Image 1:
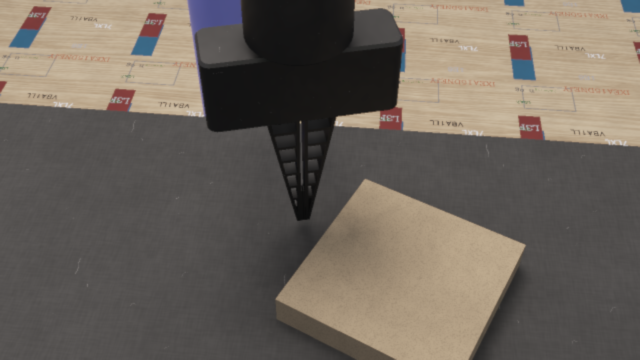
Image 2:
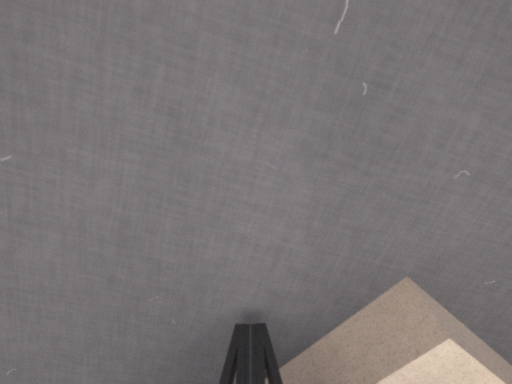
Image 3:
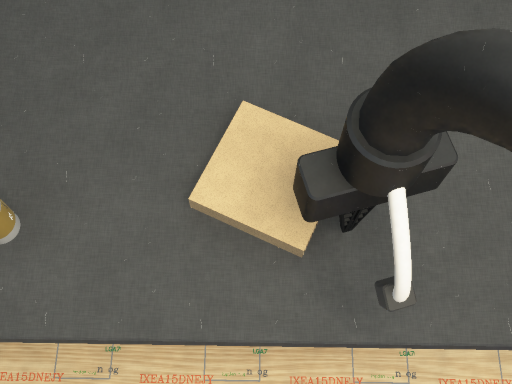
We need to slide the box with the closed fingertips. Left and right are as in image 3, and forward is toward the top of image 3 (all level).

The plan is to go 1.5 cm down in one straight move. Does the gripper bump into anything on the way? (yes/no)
yes
